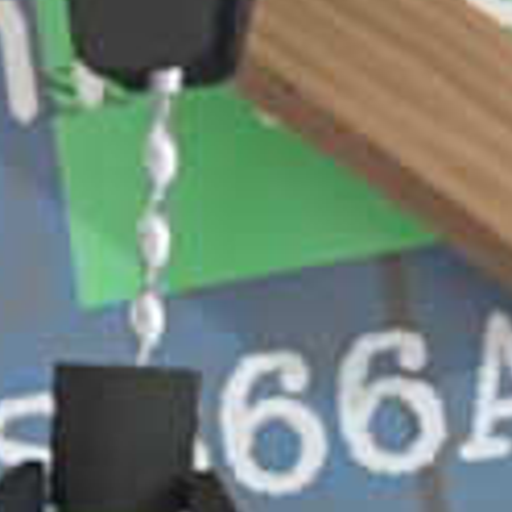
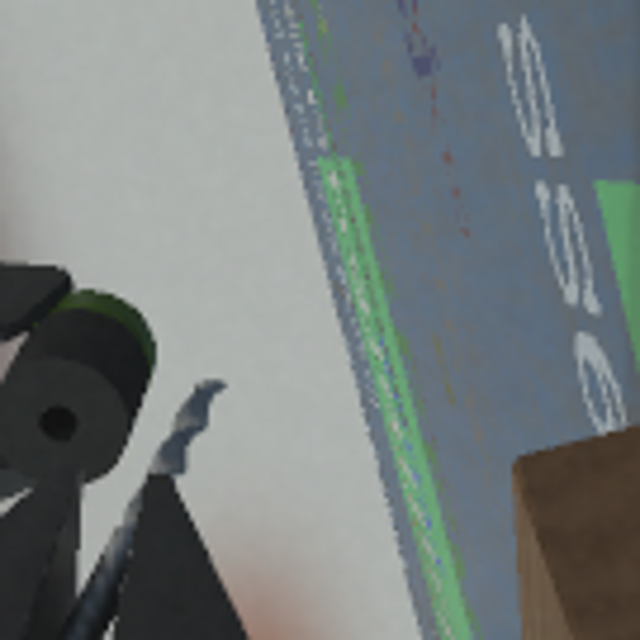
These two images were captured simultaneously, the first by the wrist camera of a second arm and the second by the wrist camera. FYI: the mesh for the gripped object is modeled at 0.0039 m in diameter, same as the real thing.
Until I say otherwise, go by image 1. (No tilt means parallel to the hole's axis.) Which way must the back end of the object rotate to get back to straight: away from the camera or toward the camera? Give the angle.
Away from the camera, 8°
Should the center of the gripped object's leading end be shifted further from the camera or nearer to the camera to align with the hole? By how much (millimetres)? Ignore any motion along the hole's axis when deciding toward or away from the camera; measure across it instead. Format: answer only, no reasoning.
nearer, 18 mm
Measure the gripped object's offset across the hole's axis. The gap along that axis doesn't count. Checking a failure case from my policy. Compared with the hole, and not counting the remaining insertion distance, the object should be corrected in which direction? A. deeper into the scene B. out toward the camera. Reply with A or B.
B
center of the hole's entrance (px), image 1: x=127, y=366
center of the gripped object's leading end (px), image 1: x=142, y=361
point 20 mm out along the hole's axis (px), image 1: x=137, y=184
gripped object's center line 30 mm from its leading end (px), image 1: x=162, y=111
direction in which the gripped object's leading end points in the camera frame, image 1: [-0.09, 0.98, 0.20]
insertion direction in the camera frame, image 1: [-0.06, 1.00, 0.05]
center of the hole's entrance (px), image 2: x=58, y=424
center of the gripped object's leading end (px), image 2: x=210, y=386
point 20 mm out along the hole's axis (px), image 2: x=22, y=503
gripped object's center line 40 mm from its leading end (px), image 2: x=108, y=584
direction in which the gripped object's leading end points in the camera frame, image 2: [0.26, -0.50, 0.83]
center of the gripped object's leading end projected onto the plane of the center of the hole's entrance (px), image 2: x=210, y=385
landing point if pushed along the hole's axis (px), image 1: x=142, y=365
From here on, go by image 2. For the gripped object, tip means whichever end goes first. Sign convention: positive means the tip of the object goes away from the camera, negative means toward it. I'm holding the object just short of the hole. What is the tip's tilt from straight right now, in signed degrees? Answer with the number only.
-7
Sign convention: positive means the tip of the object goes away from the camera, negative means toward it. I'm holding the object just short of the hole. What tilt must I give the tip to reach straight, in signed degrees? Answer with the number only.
7
